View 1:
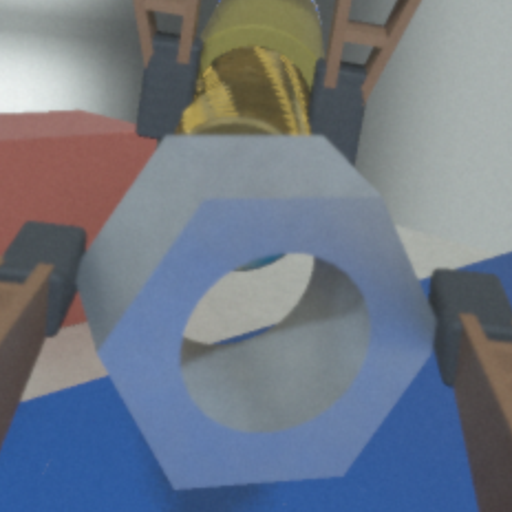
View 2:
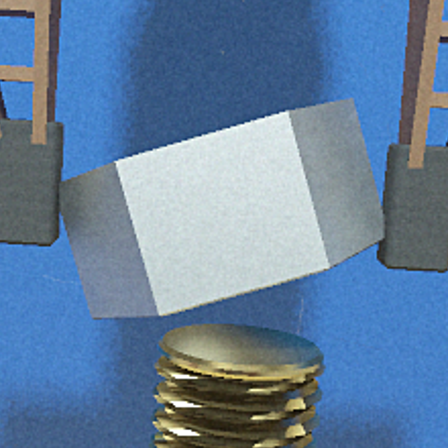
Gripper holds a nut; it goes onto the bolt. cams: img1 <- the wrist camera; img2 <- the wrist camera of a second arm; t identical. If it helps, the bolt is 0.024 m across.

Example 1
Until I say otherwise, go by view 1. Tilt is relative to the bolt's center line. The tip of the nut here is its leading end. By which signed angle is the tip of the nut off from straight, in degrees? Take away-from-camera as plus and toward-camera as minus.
-4.6°
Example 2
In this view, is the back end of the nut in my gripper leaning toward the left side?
No
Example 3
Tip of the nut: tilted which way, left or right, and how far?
20.2° to the left
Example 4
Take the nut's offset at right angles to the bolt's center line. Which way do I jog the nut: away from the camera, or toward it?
toward
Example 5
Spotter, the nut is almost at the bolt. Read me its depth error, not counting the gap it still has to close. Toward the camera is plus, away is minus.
-7 mm
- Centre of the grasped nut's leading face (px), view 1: (231, 265)
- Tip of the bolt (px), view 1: (234, 196)
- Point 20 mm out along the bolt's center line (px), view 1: (226, 243)
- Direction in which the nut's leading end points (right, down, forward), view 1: [-0.23, -0.24, 0.94]
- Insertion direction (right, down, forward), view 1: [0.10, -0.11, 0.99]
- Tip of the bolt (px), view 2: (241, 343)
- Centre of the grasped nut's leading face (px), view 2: (239, 279)
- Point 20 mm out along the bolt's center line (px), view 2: (253, 200)
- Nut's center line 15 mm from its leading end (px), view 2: (211, 178)
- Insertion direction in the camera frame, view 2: [-0.06, 0.97, 0.22]
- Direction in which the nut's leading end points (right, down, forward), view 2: [0.27, 0.96, 0.10]
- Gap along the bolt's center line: 8 mm
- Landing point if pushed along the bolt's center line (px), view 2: (234, 329)
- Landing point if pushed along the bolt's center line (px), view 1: (234, 247)
